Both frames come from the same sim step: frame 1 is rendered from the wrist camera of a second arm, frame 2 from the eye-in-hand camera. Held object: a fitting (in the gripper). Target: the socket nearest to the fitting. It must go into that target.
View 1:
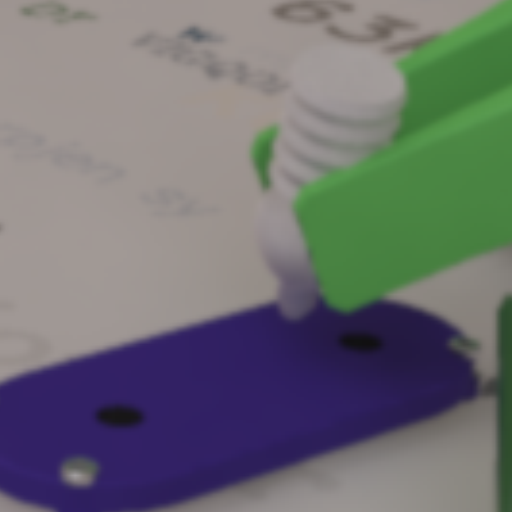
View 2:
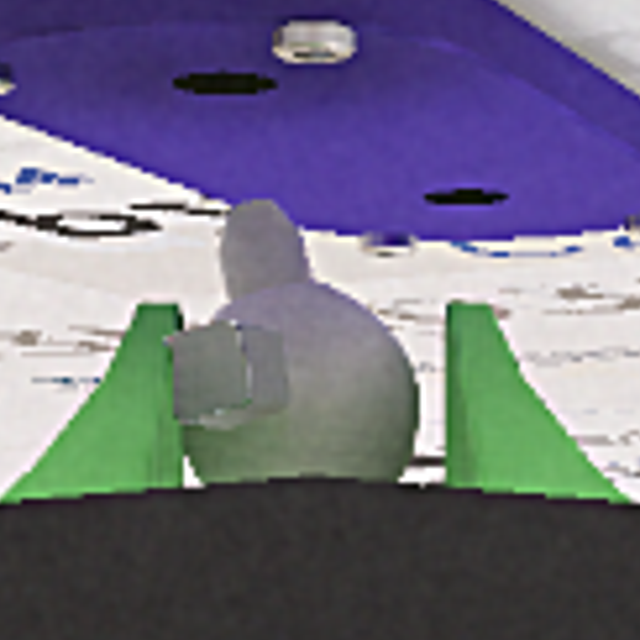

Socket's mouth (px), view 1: (360, 342)
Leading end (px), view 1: (292, 312)
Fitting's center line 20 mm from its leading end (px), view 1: (327, 169)
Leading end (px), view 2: (250, 206)
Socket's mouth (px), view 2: (224, 83)
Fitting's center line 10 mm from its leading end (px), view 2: (290, 373)
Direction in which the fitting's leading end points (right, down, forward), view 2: [-0.23, -0.93, 0.30]
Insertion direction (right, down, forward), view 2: [0.00, -0.97, 0.25]
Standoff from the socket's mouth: 5.1 mm
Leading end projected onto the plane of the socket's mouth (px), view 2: (251, 120)
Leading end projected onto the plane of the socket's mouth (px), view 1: (289, 351)
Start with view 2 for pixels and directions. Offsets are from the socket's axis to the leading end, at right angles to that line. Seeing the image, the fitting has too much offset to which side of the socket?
The right
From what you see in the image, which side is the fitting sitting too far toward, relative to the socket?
The right
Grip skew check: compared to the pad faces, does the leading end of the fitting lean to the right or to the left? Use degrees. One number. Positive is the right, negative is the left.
-13
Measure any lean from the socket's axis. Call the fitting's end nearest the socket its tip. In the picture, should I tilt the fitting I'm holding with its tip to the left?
No
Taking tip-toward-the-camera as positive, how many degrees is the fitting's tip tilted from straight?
-4 degrees
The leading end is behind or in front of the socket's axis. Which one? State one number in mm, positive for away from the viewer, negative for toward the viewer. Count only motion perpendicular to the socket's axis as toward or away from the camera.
9.7
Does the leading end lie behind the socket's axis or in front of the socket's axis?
Behind
